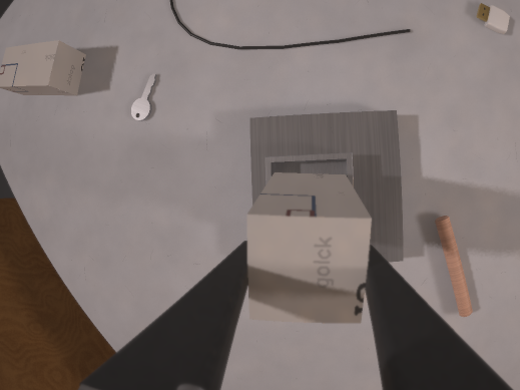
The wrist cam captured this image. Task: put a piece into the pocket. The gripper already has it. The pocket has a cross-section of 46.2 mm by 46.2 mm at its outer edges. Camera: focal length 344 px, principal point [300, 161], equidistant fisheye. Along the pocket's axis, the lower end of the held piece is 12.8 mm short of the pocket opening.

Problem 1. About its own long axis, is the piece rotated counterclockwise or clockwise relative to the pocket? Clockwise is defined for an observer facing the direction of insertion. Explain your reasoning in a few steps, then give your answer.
Across its leading end, its midline runs from [274, 206] to [343, 209]
Matched to the pocket, that would run from [274, 209] to [343, 206]
So it's rolled about 5° clockwise
Final answer: clockwise
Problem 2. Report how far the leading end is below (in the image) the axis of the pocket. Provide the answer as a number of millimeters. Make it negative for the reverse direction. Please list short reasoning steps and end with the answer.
Leading end at [308, 208], pocket at [310, 198]
Gap along the axis ≈ 12.8 mm
Pushed straight in, it lands at [310, 206]
Its miss has a component of 7.8 px down in the image
Scale that way ≈ 1.65 px/mm
Offset = 7.8 / 1.65 = 4.7 mm
Final answer: 4.7
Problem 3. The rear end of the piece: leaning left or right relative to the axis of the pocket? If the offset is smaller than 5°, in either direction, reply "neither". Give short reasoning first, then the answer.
Leading end at [308, 208]
50 mm back along its center line: [308, 238]
If it were straight, that would be at [301, 216]
The difference has a component of 6.7 px right
At about 2.35 px/mm, that's 6.7 / 2.35 = 2.9 mm
Its rear end leans asin(2.9 / 50) = 3° that way, so its leading end points left
Final answer: neither
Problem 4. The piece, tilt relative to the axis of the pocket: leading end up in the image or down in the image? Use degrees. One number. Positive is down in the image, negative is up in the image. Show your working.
Leading end at [308, 208]
50 mm back along its center line: [308, 238]
If it were straight, that would be at [301, 216]
The difference has a component of 21.7 px down in the image
At about 2.33 px/mm, that's 21.7 / 2.33 = 9.3 mm
Its rear end leans asin(9.3 / 50) = 11° that way, so its leading end points up in the image
Final answer: -11
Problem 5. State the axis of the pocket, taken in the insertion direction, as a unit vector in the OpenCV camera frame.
[0.09, 0.06, 0.99]
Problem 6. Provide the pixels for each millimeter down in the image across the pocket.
1.7
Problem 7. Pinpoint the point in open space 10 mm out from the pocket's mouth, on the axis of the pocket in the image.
[308, 199]
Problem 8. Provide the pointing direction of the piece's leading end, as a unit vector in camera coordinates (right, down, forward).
[0.03, -0.13, 0.99]
